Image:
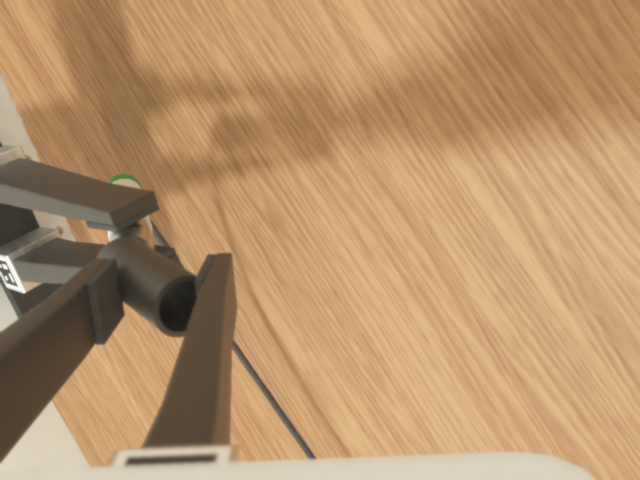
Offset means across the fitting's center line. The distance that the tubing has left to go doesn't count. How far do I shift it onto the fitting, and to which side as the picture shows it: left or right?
3.6 mm to the right

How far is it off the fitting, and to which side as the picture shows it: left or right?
3.6 mm to the left

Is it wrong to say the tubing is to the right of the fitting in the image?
Yes

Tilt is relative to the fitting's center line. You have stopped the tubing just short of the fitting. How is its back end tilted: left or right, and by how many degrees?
Right, 21°
